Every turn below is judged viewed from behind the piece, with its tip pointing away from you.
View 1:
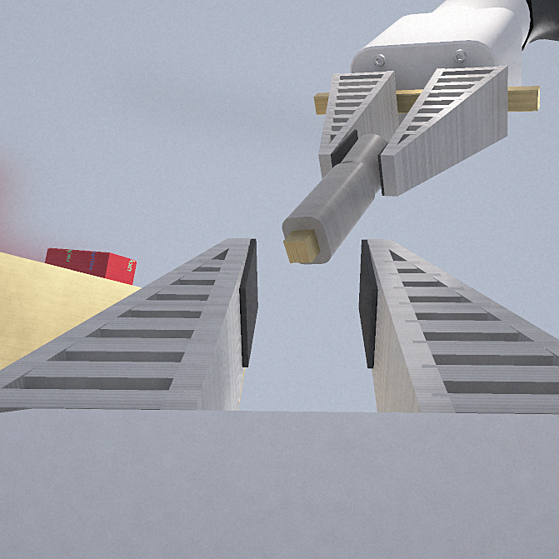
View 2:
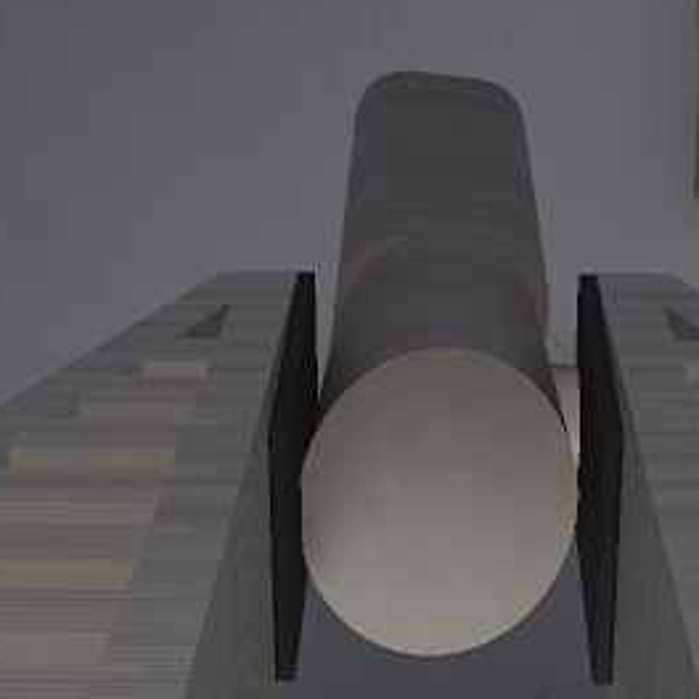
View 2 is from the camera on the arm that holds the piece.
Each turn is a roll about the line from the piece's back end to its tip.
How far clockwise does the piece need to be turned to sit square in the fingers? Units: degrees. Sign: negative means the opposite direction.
-7

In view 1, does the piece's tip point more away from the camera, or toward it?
toward
